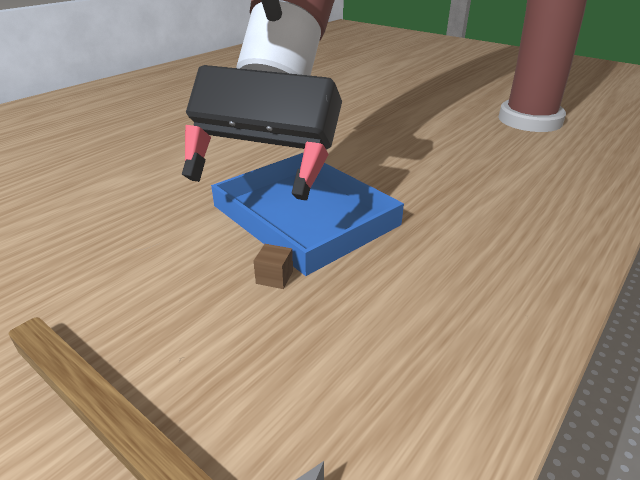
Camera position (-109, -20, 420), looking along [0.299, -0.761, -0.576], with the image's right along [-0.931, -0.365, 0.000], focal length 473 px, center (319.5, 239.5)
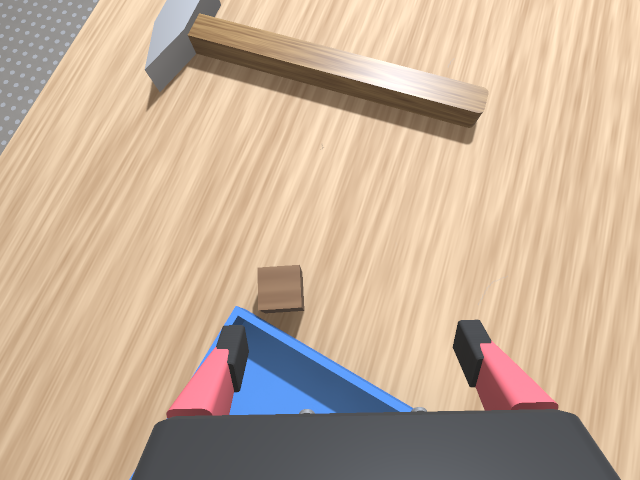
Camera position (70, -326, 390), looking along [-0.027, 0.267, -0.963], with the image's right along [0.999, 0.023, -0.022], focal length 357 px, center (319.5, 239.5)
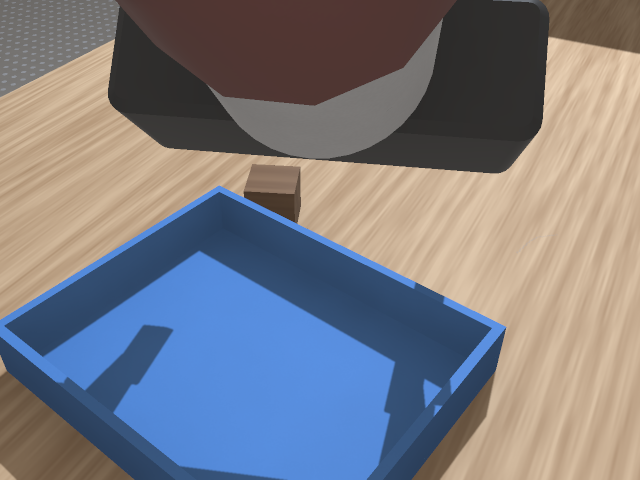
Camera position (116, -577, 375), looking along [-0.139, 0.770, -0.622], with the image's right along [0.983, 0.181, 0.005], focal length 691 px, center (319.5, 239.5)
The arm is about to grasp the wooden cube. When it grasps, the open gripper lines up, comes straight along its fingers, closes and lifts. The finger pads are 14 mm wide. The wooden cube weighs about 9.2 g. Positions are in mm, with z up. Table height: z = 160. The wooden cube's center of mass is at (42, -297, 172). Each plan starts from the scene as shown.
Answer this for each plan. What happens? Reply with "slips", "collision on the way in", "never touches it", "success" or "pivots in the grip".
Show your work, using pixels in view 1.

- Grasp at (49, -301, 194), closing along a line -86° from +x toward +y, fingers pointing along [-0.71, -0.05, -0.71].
Open fingertips: (243, 274) and (286, 213)
Their height above the table: 34 mm
Way in: clear.
Between the pads: nothing. They close 5 mm short of it.
Answer: never touches it

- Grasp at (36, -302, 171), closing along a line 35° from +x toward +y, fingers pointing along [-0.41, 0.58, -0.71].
Open fingertips: (227, 273) and (334, 257)
Their height above the table: 11 mm
Way in: a finger hits the tray at (339, 233).
Answer: collision on the way in

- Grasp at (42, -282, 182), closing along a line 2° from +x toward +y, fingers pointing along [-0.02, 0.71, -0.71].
Open fingertips: (213, 256) and (317, 279)
Their height above the table: 22 mm
Way in: clear.
The fingers overlap it by 11 mm from their tips.
Width at the pads: 24 mm
Once gripped, the pads press on it head-on.
Weight: about 9.2 g
Center of mass: (273, 266)
The pads can hold that.
Answer: success

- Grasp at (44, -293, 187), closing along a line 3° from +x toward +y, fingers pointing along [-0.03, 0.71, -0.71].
Open fingertips: (218, 243) and (321, 265)
Their height above the table: 27 mm
Way in: clear.
The fingers overlap it by 3 mm from their tips.
Width at the pads: 24 mm
Once gripped, the pads press on it head-on.
Weight: about 9.2 g
Center of mass: (273, 266)
The pads can hold that.
Answer: success

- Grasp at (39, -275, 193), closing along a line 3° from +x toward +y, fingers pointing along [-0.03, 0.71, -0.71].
Open fingertips: (211, 251) and (319, 275)
Their height above the table: 33 mm
Way in: clear.
Between the pads: nothing. They close 6 mm to the side of it.
Answer: never touches it
